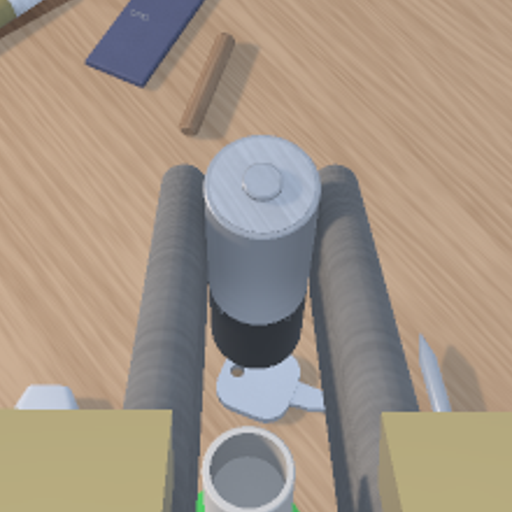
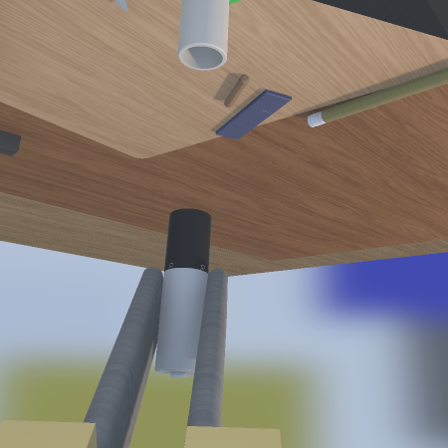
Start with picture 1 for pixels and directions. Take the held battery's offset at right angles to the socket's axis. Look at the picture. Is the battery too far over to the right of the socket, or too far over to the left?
right
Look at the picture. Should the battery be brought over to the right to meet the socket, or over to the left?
left
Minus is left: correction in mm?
-0.9 mm
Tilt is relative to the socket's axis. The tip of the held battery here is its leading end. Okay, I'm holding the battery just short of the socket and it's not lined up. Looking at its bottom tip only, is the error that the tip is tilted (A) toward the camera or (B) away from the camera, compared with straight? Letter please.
B
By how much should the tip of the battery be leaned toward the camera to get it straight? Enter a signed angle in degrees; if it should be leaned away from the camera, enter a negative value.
6°
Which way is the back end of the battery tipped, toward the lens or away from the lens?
Toward the lens
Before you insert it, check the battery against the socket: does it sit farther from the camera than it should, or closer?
Farther
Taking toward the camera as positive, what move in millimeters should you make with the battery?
1.0 mm
